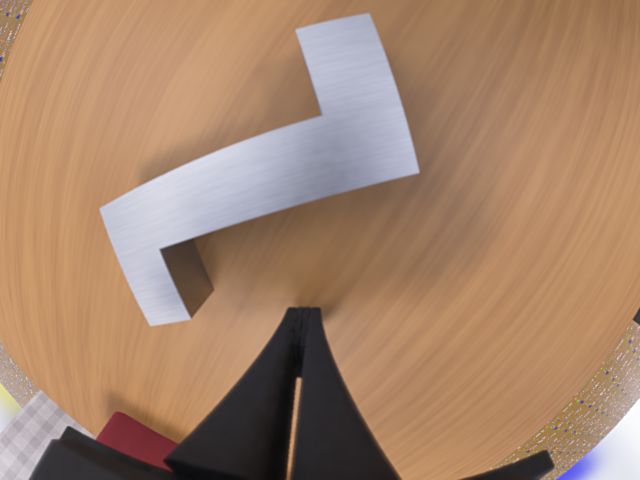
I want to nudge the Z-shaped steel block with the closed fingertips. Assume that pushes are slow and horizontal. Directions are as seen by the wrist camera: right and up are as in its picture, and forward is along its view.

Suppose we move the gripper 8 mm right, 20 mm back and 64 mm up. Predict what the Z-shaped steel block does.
It slides, and turns counterclockwise by about 25° (seen from above).

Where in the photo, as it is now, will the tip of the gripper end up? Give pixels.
(329, 133)

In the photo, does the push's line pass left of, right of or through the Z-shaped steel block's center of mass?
Right of it
